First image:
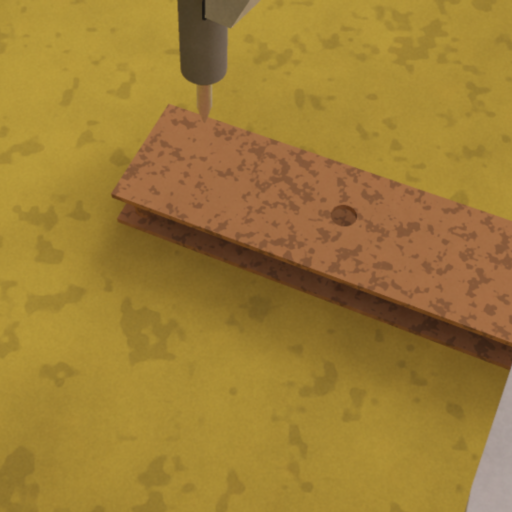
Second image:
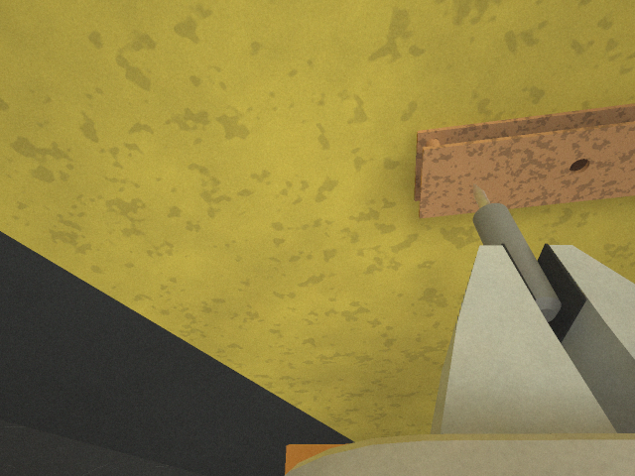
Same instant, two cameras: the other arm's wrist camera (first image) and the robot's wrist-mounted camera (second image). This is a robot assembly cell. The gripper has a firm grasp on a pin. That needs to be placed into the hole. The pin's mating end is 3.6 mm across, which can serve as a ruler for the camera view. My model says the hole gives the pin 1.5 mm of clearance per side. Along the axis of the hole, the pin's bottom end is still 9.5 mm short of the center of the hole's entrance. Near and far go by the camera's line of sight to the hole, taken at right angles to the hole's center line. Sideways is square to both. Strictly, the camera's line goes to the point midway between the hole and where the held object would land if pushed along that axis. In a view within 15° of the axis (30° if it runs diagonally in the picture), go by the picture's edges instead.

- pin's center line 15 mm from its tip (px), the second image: (488, 212)
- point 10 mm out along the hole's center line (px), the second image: (593, 184)
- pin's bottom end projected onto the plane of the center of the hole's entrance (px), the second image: (466, 167)
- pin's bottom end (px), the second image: (474, 184)
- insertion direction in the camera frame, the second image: [-0.01, -0.72, 0.69]
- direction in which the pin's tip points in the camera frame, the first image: [-0.03, 0.48, 0.88]
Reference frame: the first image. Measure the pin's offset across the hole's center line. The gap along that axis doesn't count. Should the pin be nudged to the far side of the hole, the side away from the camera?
No
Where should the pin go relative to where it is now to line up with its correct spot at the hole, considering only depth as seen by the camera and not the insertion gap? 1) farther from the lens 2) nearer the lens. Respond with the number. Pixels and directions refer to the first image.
2
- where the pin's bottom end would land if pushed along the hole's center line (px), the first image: (206, 148)
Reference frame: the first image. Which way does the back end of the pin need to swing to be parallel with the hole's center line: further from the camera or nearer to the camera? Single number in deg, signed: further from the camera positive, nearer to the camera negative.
-2
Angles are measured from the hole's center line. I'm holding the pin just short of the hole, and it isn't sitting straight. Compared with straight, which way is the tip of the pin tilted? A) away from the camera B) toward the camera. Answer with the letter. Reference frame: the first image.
B
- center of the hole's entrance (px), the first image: (343, 215)
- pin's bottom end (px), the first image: (204, 122)
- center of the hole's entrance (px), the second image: (579, 166)
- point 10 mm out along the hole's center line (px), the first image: (348, 190)
